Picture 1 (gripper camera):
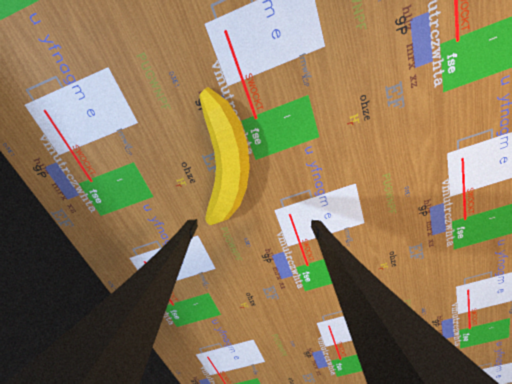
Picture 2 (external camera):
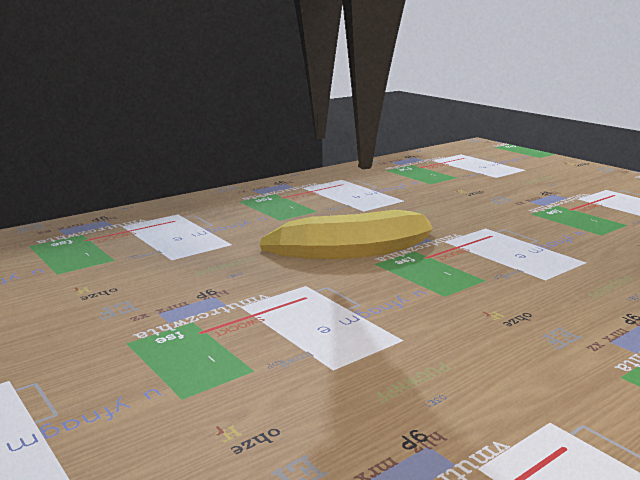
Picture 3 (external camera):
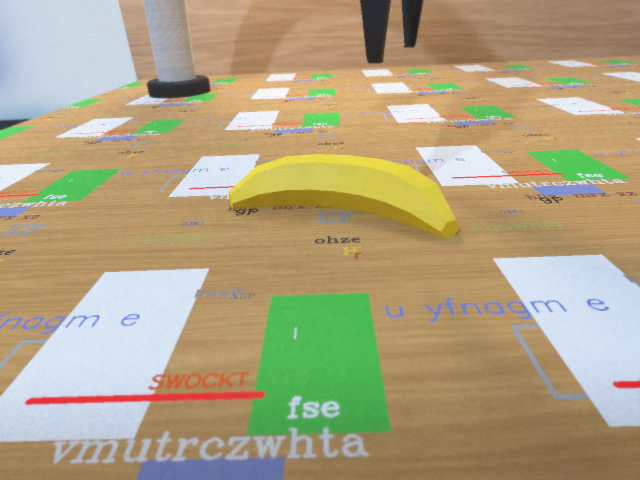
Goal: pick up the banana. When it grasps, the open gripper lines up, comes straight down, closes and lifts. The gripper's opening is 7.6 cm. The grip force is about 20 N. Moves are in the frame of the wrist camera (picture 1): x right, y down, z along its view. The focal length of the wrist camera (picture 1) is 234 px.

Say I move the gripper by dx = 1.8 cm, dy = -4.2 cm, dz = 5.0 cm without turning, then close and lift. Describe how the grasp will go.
A finger hits the banana on the way in.
